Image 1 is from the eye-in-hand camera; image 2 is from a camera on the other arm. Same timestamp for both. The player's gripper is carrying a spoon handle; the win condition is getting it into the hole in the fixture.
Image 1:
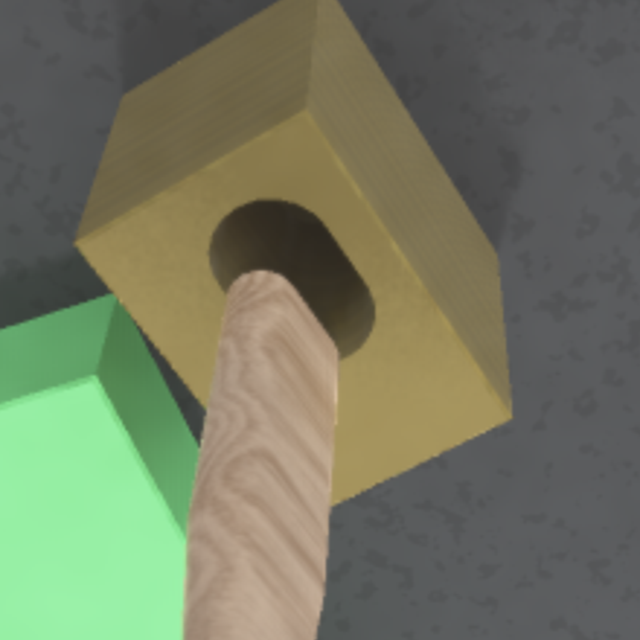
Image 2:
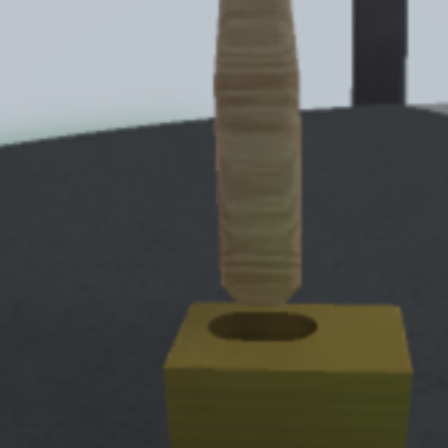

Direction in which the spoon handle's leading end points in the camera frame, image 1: [0.01, -0.60, 0.80]
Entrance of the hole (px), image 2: [262, 325]
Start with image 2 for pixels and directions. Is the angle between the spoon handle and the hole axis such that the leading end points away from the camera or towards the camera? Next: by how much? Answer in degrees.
0°
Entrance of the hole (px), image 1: [293, 285]
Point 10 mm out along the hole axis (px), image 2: [261, 279]
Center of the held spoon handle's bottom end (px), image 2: [261, 301]
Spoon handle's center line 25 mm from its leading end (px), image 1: [270, 441]
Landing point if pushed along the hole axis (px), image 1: [288, 287]
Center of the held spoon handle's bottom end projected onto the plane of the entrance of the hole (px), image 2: [262, 327]
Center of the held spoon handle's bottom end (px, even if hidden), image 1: [285, 312]
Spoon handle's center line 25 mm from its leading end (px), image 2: [258, 178]
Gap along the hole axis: 6 mm
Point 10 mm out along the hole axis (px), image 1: [288, 331]
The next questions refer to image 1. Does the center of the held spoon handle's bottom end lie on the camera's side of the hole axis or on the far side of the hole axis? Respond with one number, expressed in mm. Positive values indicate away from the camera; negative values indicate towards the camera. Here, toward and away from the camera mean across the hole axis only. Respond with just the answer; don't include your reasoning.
0
